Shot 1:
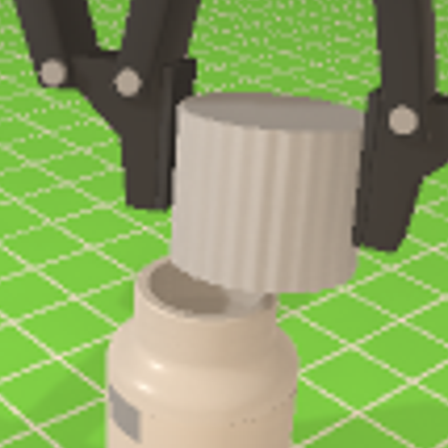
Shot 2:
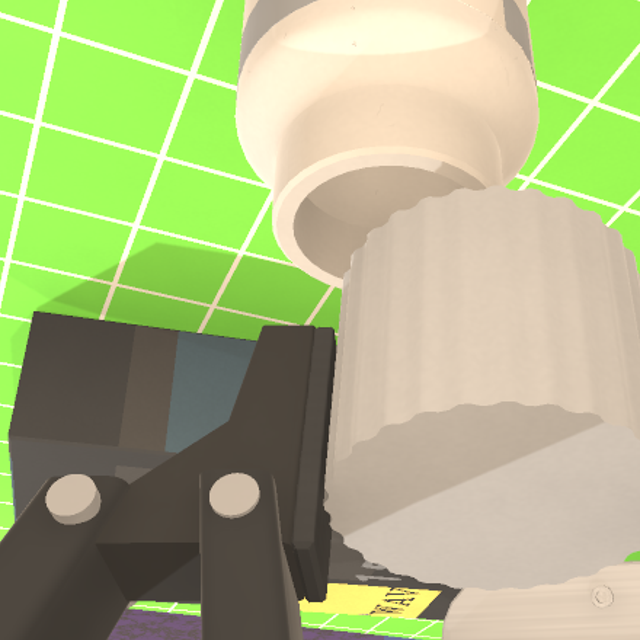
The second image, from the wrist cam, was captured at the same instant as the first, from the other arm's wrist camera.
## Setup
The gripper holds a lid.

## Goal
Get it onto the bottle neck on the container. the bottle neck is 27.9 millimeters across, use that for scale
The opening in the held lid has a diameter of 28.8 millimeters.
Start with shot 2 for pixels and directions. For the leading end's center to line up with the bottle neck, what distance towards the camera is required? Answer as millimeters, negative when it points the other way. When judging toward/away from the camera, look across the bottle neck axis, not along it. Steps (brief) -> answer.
Shot 2: leading end at (490, 300), bottle neck at (389, 231)
Shot 1: leading end at (263, 260), bottle neck at (207, 283)
Let g be the gap along the axis, d the offset away from shot 2's camera, and s the offset to the right in shot 2
s ≈ 11.4 mm
In shot 2 it looks 8.1 mm out along the axis: 0.78 g + 0.62 d - 0.04 s = 8.1
In shot 1 it looks 4.9 mm out along the axis: 0.87 g - 0.47 d - 0.16 s = 4.9
Solving: g = 9.0 mm, d = 2.4 mm
Answer: 2.4

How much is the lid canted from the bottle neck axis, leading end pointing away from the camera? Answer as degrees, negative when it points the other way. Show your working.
If it were straight, the lid would be seen about 56° from end-on
It's seen about 47° from end-on
Its rear end leans 56 - 47 = 9° closer to the camera, so its leading end points farther from the camera
Answer: 9

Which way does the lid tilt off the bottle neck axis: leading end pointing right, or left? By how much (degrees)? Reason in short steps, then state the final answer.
Leading end at (490, 300)
20 mm back along its center line: (495, 441)
If it were straight, that would be at (502, 455)
The difference has a component of 7.1 px left
At about 9.58 px/mm, that's 7.1 / 9.58 = 0.7 mm
Its rear end leans asin(0.7 / 20) = 2° that way, so its leading end points right
Answer: Right, 2°

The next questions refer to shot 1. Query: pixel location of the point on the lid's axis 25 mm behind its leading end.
(275, 127)

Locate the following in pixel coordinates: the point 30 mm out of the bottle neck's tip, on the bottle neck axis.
(215, 138)

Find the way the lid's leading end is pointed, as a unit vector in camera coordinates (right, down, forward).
[-0.07, 0.93, 0.37]

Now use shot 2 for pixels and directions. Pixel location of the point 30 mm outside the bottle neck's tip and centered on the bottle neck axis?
(393, 459)

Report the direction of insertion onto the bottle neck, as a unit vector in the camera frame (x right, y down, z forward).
[-0.03, -0.85, 0.53]

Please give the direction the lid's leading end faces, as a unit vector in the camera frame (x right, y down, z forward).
[0.02, -0.76, 0.65]

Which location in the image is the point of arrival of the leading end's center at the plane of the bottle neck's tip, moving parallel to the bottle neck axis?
(485, 239)

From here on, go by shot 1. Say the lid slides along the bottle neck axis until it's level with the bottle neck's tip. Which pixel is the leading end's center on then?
(259, 302)

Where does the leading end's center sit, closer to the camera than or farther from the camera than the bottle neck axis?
Closer

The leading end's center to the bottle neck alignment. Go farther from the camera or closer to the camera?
Farther

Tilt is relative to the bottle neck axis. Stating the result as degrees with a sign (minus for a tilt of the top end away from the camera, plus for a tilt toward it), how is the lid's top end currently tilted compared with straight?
-9°

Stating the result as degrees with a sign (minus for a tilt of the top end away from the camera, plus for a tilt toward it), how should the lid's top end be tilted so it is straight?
+9°
